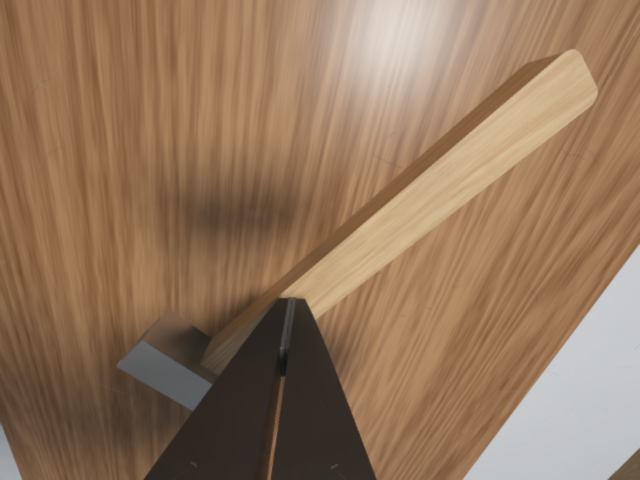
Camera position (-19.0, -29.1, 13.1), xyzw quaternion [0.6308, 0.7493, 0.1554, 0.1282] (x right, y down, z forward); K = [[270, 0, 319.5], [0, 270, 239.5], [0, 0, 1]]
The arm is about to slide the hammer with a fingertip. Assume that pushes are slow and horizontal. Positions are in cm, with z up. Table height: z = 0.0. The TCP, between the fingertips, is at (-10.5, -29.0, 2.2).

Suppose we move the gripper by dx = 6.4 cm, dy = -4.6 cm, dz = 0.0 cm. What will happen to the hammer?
It slides along with almost no turn.

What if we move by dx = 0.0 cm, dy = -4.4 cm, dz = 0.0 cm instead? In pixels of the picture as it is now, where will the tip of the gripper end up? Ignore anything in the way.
(201, 296)
